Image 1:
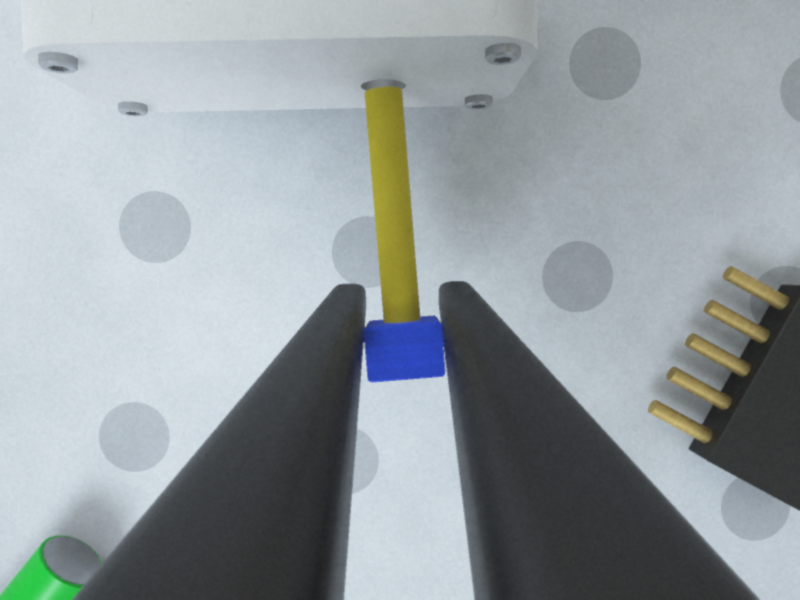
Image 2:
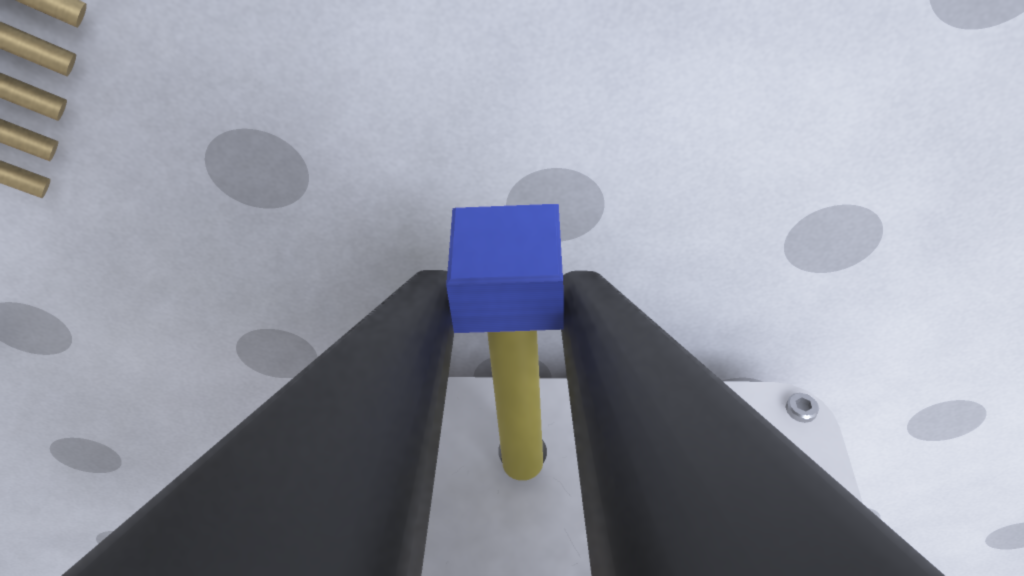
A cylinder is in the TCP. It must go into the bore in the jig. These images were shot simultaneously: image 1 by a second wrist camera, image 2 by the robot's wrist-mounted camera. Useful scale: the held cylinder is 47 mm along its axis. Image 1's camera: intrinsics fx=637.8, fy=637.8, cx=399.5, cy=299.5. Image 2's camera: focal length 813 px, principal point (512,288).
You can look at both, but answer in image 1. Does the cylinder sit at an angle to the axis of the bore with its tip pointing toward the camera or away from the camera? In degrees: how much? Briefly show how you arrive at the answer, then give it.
If it were straight, the cylinder would be seen about 75° from end-on
It's seen about 75° from end-on
Its rear end leans 75 - 75 = 0°
=> 0 deg
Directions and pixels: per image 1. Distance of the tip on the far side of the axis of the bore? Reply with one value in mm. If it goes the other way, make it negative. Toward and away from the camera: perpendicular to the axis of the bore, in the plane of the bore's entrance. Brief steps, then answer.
Image 1: tip at (383,91), bore at (383,86)
Image 2: tip at (522,462), bore at (522,451)
Let g be the gap along the axis, d the offset away from image 1's camera, and s the offset to the right in image 1
s ≈ 0.0 mm
In image 1 it looks 0.9 mm out along the axis: 0.96 g + 0.27 d = 0.9
In image 2 it looks -1.7 mm out along the axis: 0.52 g + 0.86 d - 0.01 s = -1.7
Solving: g = 1.8 mm, d = -3.1 mm
=> -3.1
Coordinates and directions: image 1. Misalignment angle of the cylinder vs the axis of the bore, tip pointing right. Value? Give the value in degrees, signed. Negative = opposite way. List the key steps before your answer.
Tip at (383,91)
30 mm back along its center line: (398,273)
If it were straight, that would be at (387,274)
The difference has a component of 10.7 px right
At about 5.98 px/mm, that's 10.7 / 5.98 = 1.8 mm
Its rear end leans asin(1.8 / 30) = 3° that way, so its tip points left
=> -3
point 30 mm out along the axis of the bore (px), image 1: (387,263)
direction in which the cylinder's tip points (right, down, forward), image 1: [-0.08, -0.99, -0.06]
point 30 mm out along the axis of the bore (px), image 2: (526,329)
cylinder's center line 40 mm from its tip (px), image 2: (508,282)
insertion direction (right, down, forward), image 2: [-0.01, 0.68, 0.74]
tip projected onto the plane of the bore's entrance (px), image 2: (522,468)
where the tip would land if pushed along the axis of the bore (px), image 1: (382,80)
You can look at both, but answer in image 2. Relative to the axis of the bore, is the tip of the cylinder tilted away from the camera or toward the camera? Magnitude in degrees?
toward, 1 deg
